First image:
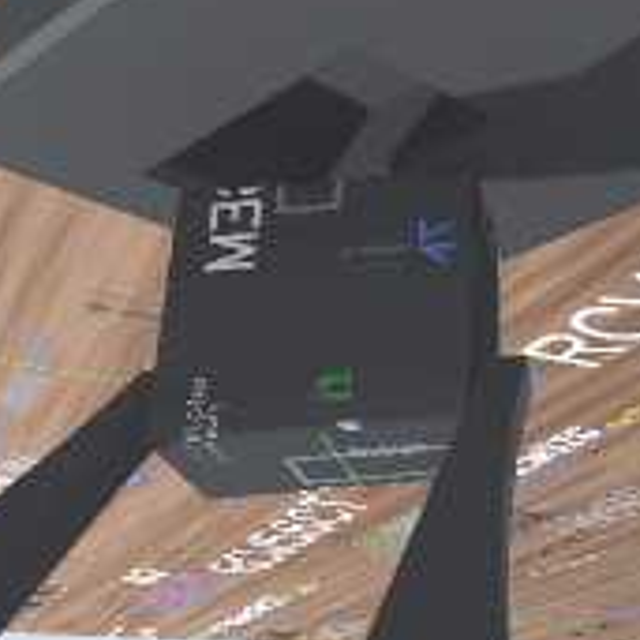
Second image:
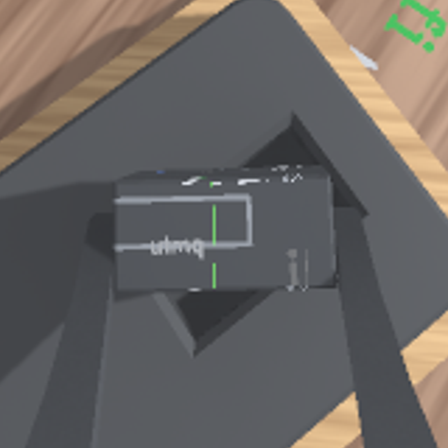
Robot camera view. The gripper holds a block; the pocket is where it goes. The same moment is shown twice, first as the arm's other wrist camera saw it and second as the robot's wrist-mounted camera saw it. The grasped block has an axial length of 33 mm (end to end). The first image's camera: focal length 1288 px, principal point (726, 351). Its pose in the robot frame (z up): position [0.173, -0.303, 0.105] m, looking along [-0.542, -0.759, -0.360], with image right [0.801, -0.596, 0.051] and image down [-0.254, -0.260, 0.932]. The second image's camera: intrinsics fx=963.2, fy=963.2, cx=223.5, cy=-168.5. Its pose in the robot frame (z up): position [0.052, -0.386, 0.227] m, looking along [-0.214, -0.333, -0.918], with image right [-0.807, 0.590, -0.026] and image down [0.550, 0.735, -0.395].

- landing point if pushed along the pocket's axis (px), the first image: (350, 162)
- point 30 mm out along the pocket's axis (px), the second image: (243, 225)
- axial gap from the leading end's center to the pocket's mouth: 7.6 mm
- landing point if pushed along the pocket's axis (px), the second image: (232, 215)
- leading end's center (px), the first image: (347, 216)
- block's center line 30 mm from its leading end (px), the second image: (223, 231)
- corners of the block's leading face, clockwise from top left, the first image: (187, 192), (468, 167), (494, 237), (235, 260)
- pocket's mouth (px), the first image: (325, 153)
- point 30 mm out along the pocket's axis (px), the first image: (310, 378)
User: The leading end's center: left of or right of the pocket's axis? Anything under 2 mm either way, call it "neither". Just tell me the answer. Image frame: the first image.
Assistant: right
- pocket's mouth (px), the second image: (245, 228)
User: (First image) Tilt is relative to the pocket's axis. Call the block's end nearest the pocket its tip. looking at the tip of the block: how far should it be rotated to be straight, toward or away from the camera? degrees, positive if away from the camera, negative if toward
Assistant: -7°
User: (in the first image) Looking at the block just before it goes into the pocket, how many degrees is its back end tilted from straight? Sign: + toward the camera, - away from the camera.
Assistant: +7°
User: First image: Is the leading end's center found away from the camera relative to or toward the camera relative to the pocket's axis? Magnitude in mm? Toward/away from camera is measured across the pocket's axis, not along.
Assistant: away, 1.6 mm
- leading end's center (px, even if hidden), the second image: (232, 214)
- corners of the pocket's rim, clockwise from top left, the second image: (133, 246), (291, 123), (355, 211), (194, 343)
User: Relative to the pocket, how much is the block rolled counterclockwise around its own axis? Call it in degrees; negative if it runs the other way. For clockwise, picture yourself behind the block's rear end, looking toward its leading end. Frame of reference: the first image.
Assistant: -35
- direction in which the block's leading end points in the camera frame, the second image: [0.05, 0.29, 0.96]
